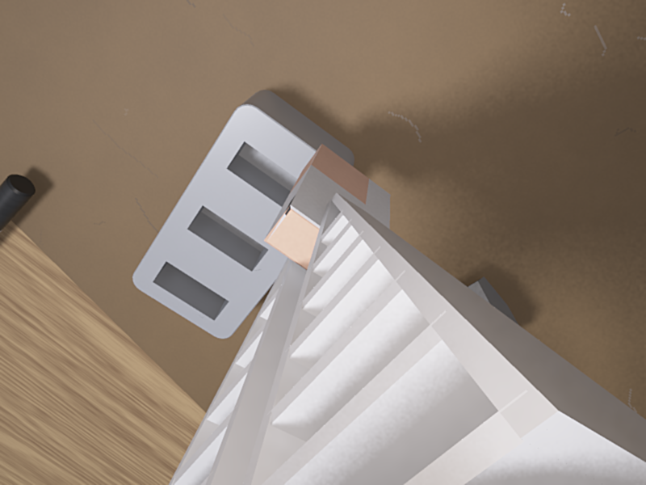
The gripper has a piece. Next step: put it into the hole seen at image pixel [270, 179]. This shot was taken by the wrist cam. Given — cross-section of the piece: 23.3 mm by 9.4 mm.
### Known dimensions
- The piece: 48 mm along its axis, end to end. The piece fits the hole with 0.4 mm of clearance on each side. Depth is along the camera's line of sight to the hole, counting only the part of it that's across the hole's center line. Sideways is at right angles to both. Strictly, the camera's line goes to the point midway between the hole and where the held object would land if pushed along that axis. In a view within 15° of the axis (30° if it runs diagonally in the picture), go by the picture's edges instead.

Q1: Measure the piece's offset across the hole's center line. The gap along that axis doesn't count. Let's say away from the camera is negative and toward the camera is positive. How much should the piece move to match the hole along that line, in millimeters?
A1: -10 mm
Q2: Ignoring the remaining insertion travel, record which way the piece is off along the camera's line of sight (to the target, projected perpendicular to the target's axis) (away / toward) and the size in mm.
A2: Toward, 10 mm
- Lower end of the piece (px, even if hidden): (346, 181)
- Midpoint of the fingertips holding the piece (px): (328, 230)
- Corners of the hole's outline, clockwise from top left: (244, 141), (313, 190), (294, 215), (226, 168)
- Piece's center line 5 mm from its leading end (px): (344, 187)
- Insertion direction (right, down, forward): [0.11, -0.45, 0.89]
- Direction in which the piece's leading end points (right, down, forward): [0.12, -0.42, 0.90]
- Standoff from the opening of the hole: 4 mm
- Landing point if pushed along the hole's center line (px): (347, 177)
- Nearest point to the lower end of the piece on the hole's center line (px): (267, 184)
